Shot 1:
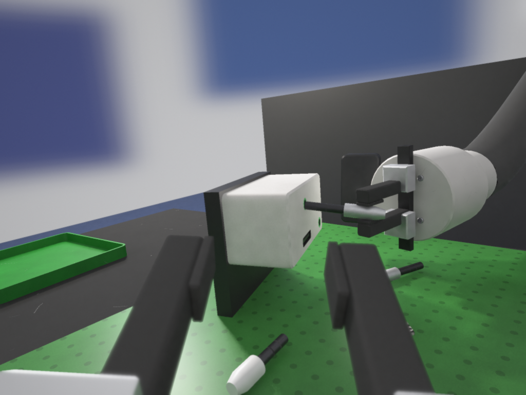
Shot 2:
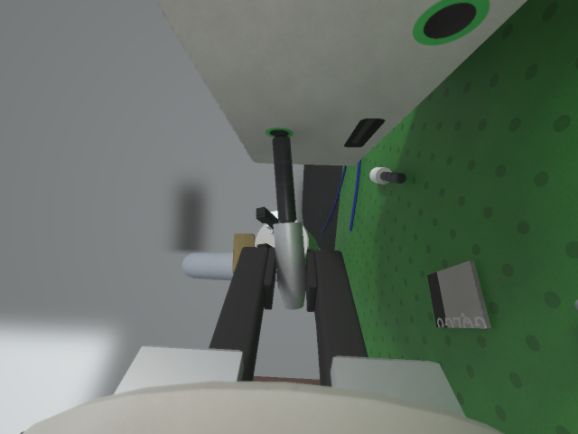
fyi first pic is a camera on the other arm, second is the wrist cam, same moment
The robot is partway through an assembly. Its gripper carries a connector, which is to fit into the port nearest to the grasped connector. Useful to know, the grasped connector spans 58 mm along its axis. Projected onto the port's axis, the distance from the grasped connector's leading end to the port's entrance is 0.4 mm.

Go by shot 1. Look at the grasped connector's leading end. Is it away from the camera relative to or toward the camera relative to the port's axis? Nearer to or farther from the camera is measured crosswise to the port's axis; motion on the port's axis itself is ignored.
toward
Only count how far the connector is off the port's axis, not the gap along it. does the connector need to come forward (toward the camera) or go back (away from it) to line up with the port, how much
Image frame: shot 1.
back, 2.3 mm
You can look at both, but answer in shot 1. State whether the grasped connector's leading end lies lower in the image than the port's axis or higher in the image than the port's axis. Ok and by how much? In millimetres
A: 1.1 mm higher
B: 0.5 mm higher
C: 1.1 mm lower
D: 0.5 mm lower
C
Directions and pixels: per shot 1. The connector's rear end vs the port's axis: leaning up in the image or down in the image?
down
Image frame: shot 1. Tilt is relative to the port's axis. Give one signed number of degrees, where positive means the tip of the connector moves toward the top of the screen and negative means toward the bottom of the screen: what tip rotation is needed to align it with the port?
-6
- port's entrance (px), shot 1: (305, 203)
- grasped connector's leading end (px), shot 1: (304, 205)
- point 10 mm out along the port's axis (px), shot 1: (317, 203)
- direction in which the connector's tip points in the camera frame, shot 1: [-0.93, -0.10, 0.35]
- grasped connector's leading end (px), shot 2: (280, 137)
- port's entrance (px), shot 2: (279, 133)
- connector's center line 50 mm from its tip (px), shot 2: (292, 281)
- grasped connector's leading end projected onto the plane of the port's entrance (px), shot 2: (281, 135)
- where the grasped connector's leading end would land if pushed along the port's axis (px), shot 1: (304, 205)
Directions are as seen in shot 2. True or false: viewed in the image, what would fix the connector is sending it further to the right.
False
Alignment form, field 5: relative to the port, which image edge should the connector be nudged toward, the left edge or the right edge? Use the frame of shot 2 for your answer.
Left edge
